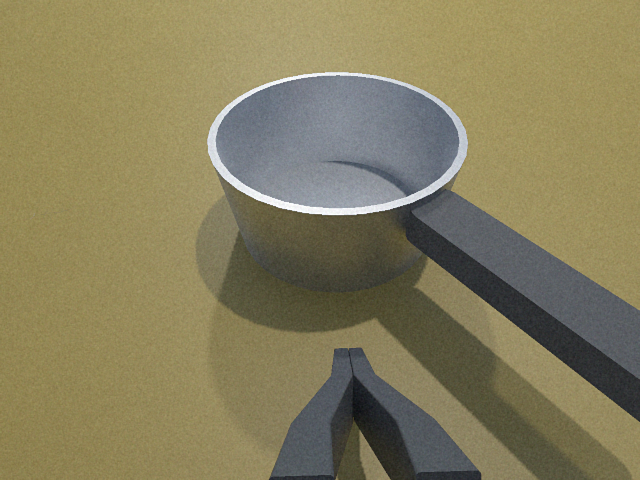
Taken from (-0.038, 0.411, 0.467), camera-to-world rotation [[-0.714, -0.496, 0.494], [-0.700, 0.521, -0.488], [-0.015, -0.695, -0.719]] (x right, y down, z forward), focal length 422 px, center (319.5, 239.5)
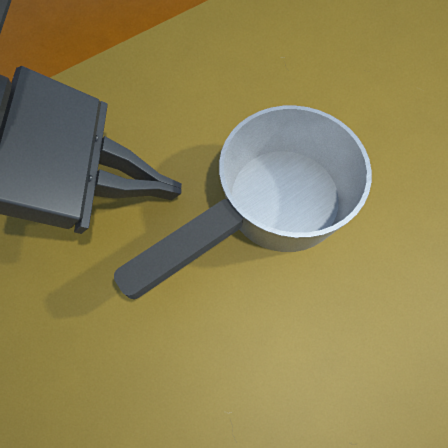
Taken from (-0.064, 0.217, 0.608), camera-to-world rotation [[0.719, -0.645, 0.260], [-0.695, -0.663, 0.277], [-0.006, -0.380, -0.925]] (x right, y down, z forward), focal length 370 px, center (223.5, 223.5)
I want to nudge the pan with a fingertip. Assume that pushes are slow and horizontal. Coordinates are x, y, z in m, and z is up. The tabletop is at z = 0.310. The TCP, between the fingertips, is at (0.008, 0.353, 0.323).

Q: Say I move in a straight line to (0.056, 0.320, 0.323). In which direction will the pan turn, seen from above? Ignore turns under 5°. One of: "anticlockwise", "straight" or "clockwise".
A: clockwise

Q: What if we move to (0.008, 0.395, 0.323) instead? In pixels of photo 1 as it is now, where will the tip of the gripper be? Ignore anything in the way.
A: (258, 459)
